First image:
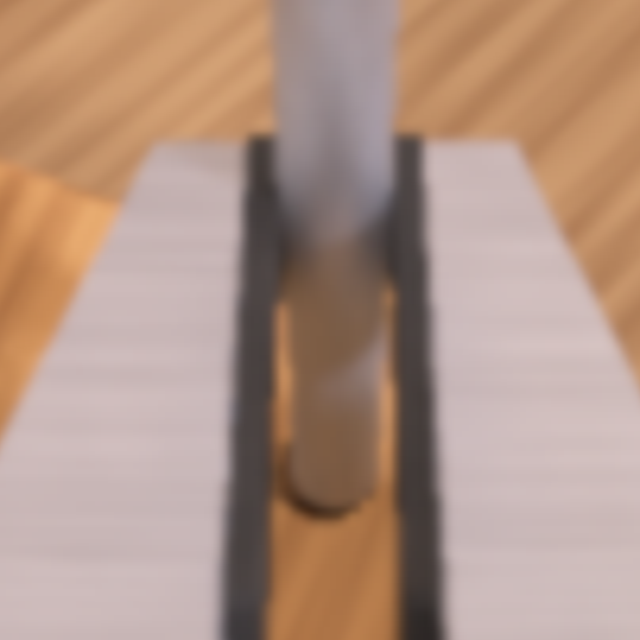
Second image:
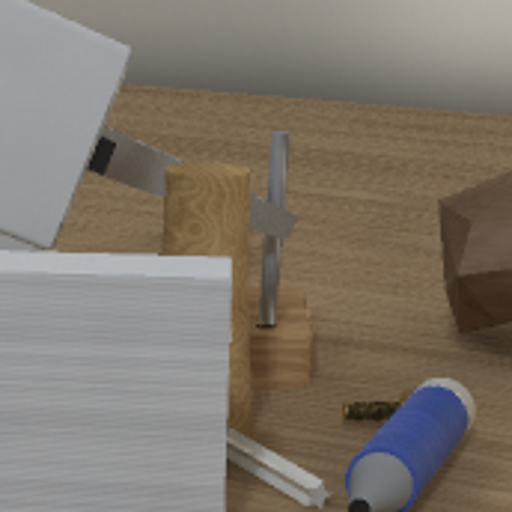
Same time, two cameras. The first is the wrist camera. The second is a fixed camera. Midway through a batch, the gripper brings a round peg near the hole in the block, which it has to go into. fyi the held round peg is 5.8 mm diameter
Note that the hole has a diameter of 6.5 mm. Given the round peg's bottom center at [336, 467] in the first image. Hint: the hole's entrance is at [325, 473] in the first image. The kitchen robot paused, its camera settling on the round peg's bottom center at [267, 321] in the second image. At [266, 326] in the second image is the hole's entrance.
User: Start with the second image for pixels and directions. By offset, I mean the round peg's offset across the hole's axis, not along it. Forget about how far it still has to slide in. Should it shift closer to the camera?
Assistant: No

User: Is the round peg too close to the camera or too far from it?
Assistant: Too close
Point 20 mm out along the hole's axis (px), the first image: [319, 349]
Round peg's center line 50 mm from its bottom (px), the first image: [333, 36]
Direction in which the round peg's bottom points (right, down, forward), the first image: [0.00, 0.57, 0.82]
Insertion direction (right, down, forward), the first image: [0.01, 0.55, 0.84]
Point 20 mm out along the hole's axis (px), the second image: [269, 263]
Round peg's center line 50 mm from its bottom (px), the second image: [279, 162]
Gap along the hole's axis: 1.6 mm
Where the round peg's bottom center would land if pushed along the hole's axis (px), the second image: [266, 326]
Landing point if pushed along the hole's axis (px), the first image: [336, 476]
